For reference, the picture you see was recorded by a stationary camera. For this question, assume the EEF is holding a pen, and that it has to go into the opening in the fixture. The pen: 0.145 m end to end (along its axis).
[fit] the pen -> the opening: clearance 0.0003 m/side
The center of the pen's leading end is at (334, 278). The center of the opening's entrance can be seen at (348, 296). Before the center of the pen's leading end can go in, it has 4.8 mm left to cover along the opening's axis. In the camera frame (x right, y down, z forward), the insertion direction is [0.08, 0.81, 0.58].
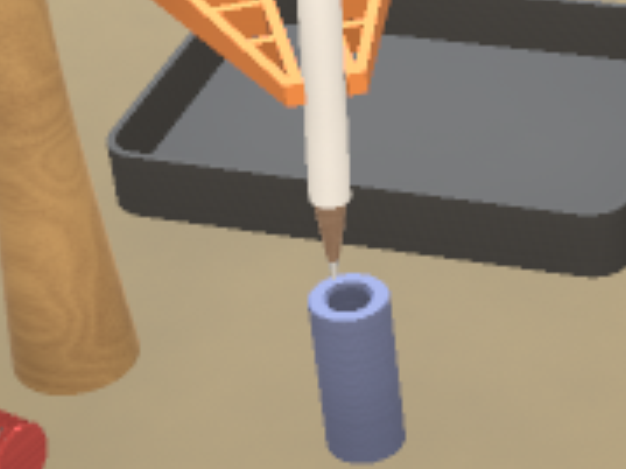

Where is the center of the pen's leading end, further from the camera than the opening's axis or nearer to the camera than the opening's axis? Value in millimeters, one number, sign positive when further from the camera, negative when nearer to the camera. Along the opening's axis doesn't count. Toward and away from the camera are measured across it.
2
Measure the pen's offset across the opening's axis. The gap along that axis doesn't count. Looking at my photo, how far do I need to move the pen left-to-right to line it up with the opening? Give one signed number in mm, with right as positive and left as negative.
+3 mm
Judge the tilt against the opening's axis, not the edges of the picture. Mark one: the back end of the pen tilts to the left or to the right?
right
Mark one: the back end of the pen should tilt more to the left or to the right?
left
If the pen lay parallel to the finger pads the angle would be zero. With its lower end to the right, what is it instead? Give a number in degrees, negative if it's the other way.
-4
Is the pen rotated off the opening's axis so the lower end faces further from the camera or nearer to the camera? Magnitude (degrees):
nearer, 1°
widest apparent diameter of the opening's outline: 43 px
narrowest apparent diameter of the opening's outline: 25 px
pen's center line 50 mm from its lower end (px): (325, 107)
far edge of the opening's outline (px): (346, 284)
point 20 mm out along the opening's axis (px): (340, 232)
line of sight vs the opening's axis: 54°
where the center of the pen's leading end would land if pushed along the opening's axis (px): (336, 294)
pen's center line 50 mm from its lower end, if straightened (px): (313, 111)
